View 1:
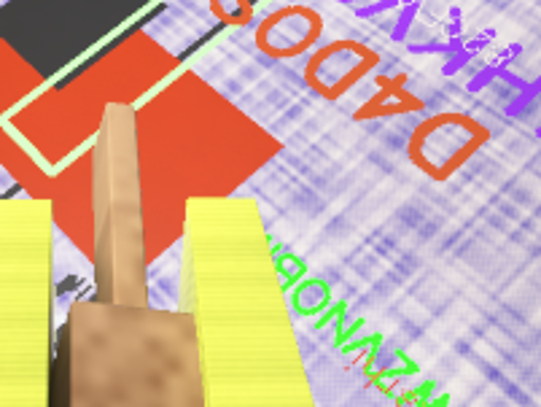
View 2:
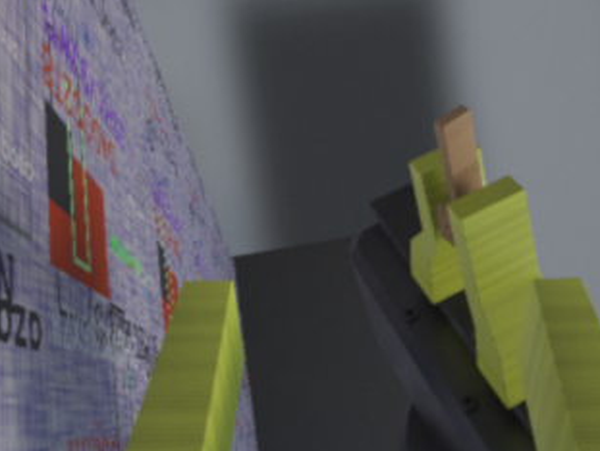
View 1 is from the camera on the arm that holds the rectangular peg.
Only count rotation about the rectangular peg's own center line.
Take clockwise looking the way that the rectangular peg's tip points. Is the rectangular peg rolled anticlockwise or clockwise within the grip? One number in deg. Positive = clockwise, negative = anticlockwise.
11
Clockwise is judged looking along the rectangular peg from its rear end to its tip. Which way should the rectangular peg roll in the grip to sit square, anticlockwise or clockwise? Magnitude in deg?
11° anticlockwise
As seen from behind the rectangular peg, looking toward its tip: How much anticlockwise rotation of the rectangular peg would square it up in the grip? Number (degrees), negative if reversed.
11
